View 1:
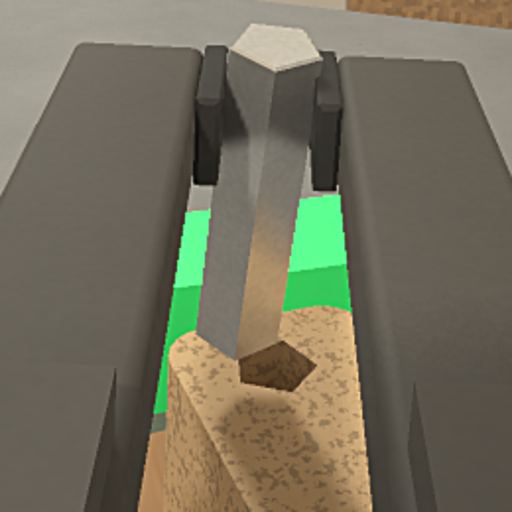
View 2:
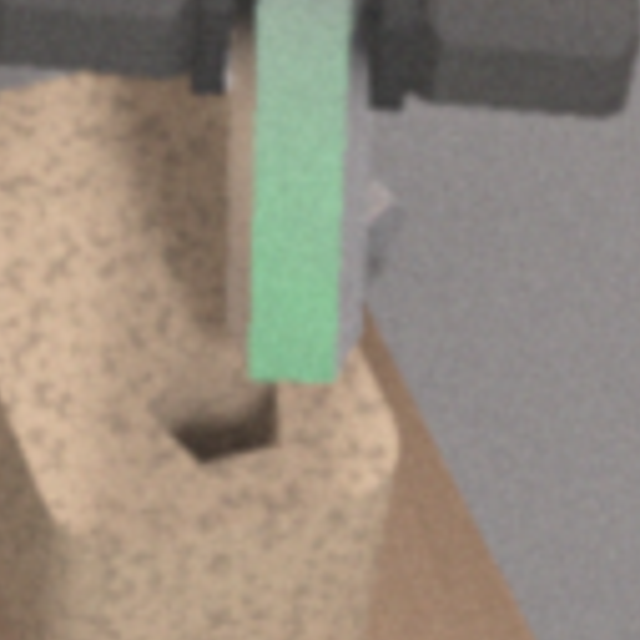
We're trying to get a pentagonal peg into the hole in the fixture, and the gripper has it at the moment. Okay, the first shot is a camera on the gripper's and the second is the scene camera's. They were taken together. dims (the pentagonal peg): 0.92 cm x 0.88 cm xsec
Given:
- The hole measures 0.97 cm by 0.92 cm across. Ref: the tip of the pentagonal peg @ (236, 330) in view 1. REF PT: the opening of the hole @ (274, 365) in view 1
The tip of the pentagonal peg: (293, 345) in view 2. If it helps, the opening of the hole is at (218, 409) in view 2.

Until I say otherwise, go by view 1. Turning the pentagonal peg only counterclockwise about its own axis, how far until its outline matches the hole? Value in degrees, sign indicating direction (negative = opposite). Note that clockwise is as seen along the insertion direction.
24
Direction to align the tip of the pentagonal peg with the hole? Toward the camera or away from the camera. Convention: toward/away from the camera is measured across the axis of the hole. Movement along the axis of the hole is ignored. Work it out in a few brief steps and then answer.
View 1: tip at (236, 330), hole at (274, 365)
View 2: tip at (293, 345), hole at (218, 409)
Let g be the gap along the axis, d the offset away from view 1's camera, and s the offset to the right in view 1
s ≈ -4.6 mm
In view 1 it looks 3.4 mm out along the axis: 0.81 g + 0.58 d + 0.01 s = 3.4
In view 2 it looks 5.1 mm out along the axis: 0.6 g - 0.8 d - 0.03 s = 5.1
Solving: g = 5.7 mm, d = -2.0 mm
=> Away
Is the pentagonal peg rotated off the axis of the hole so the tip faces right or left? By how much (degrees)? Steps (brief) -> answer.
Tip at (236, 330)
30 mm back along its center line: (267, 108)
If it were straight, that would be at (248, 84)
The difference has a component of 20.7 px right
At about 9.61 px/mm, that's 20.7 / 9.61 = 2.2 mm
Its upper end leans asin(2.2 / 30) = 4° that way, so its tip points left
=> Left, 4°
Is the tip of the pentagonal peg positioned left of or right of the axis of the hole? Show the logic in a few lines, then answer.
Tip at (236, 330), hole at (274, 365)
Gap along the axis ≈ 5.7 mm
Pushed straight in, it lands at (234, 374)
Its miss has a component of 39.4 px left
Scale that way ≈ 8.65 px/mm
Offset = 39.4 / 8.65 = 4.6 mm
=> Left
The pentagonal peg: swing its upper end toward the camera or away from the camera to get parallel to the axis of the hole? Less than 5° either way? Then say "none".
Away
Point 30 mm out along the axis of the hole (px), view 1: (288, 129)
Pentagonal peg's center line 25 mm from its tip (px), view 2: (302, 63)
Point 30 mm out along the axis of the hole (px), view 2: (253, 132)
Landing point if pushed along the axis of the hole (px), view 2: (286, 394)
